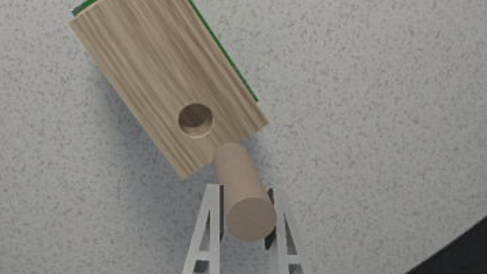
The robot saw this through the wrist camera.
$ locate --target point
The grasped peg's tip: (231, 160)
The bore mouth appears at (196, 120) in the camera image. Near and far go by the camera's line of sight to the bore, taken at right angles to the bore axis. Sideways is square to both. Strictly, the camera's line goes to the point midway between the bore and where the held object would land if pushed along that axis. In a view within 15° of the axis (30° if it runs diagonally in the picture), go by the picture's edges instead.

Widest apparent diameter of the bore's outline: 35 px
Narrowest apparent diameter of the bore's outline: 32 px
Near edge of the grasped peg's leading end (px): (224, 143)
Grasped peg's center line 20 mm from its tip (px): (238, 182)
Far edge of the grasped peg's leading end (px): (237, 175)
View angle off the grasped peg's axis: 20°
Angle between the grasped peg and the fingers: 36°
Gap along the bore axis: 20.8 mm
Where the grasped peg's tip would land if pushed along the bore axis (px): (220, 137)

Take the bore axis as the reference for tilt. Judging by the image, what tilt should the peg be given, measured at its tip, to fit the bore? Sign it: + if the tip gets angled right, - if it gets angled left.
-2°

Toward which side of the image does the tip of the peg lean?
Right

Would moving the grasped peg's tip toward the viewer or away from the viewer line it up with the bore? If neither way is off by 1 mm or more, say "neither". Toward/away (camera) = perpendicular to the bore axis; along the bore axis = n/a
Toward

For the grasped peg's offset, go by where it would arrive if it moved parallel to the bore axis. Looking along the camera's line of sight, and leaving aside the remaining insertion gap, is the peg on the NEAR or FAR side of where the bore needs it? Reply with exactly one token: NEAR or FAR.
FAR

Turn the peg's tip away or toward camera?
toward

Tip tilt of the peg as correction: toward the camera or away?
As correction, the tip should be tilted 6° toward the camera.
